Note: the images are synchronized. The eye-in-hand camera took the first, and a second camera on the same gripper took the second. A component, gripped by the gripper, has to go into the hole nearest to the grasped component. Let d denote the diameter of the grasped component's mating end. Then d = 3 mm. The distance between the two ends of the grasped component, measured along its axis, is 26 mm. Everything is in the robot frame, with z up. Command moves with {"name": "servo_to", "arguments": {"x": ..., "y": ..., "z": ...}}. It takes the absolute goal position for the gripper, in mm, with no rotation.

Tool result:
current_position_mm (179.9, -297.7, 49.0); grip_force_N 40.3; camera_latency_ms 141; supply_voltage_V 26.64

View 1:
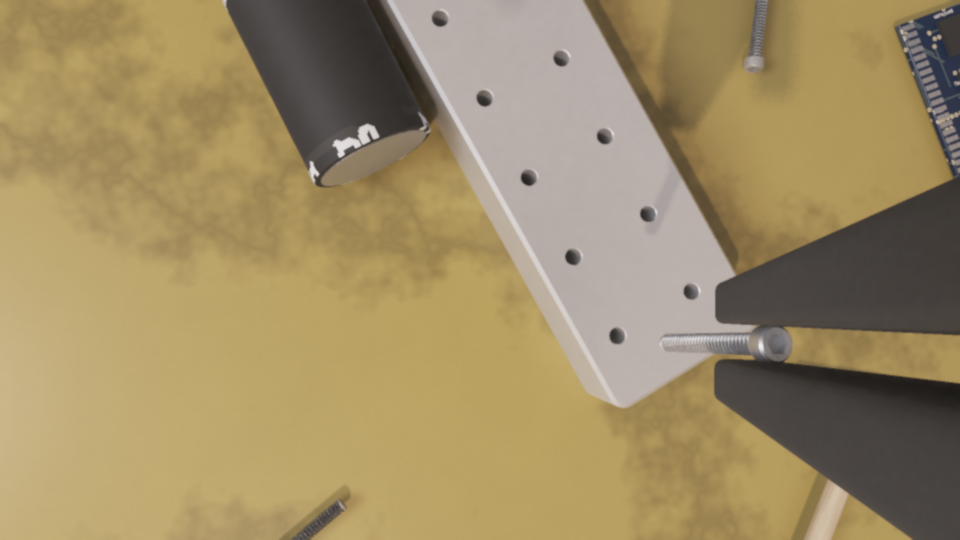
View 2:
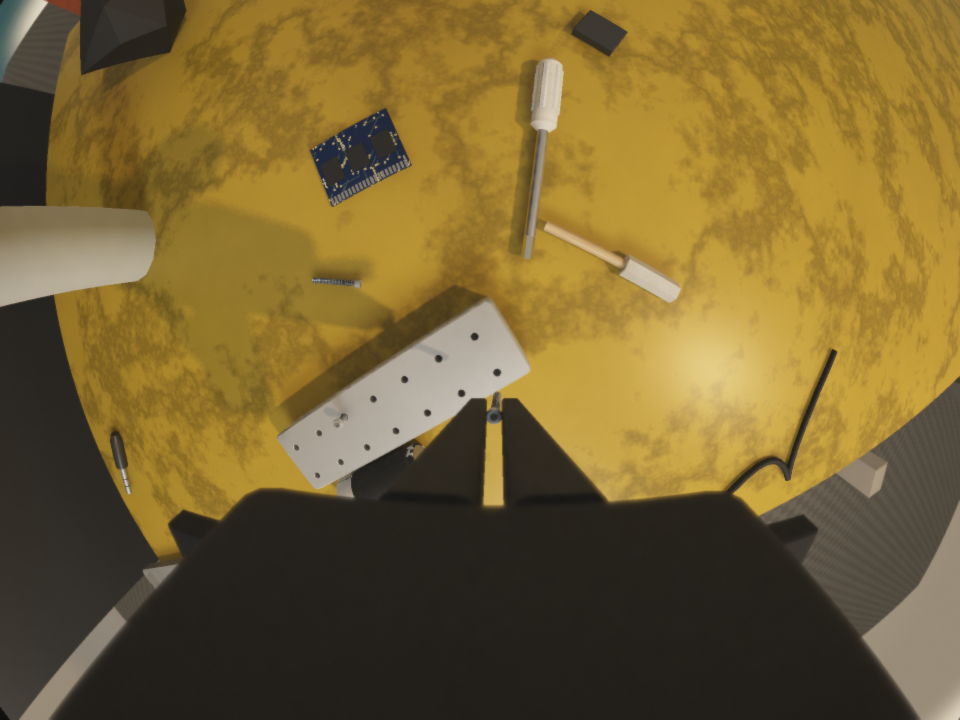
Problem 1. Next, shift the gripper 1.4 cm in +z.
{"name": "servo_to", "arguments": {"x": 179.9, "y": -297.7, "z": 63.0}}
